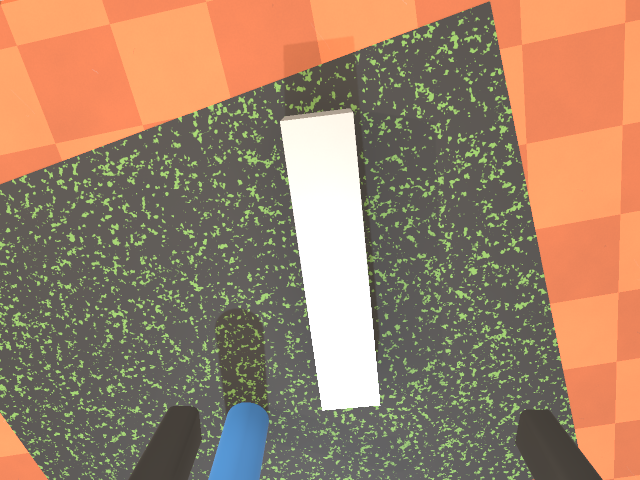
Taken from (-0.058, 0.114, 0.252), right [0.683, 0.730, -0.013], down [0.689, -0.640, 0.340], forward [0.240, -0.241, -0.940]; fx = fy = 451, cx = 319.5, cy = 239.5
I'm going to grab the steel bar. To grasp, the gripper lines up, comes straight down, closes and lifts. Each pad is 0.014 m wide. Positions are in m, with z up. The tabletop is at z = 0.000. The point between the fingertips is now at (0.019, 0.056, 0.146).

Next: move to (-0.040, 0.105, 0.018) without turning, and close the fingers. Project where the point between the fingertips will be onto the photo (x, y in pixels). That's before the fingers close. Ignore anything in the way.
(337, 118)

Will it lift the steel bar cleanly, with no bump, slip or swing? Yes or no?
No
